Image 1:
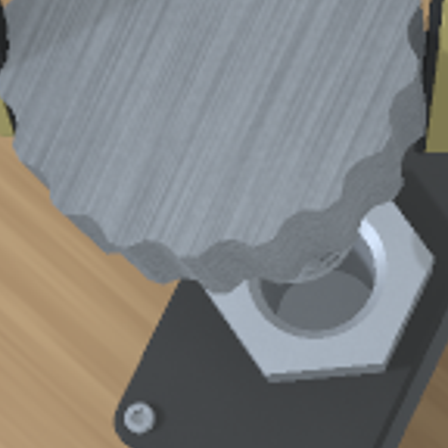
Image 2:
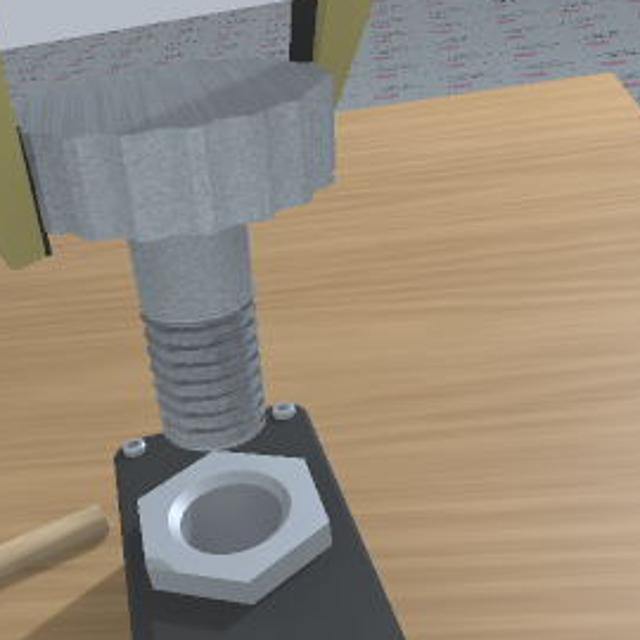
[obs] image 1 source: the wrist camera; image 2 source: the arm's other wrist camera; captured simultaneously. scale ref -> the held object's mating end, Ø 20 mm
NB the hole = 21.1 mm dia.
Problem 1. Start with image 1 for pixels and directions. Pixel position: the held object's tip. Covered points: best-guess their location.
[298, 225]
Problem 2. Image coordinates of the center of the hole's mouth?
[316, 269]
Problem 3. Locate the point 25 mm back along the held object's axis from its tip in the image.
[264, 161]
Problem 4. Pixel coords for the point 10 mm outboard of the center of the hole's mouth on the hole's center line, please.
[311, 249]
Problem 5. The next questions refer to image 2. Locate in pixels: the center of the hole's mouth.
[229, 510]
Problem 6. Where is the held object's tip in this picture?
[214, 424]
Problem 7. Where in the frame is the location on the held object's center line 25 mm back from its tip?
[196, 297]
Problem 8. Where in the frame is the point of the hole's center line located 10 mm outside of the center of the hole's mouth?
[219, 472]
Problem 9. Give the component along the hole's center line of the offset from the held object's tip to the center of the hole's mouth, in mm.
21
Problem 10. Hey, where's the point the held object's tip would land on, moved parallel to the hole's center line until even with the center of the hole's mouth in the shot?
[234, 507]
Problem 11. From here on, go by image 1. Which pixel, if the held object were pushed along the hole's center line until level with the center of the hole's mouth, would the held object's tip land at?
[309, 269]
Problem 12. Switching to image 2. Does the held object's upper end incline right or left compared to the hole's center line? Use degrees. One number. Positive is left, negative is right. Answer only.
-4.3
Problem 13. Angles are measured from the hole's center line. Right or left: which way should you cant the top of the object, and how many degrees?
Left, 4.3 degrees
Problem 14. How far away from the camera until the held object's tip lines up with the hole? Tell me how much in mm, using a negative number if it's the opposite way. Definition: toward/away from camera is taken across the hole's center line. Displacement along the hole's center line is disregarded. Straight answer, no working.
-1
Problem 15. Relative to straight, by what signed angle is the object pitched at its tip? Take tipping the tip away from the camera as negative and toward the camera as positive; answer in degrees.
+3.5°
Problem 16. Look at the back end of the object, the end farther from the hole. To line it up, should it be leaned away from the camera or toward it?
Toward it
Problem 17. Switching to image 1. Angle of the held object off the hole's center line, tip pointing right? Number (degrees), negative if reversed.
5.6
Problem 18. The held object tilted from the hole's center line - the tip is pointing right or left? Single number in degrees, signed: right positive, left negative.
5.6
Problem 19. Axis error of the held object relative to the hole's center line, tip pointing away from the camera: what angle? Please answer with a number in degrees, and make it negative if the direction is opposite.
0.0
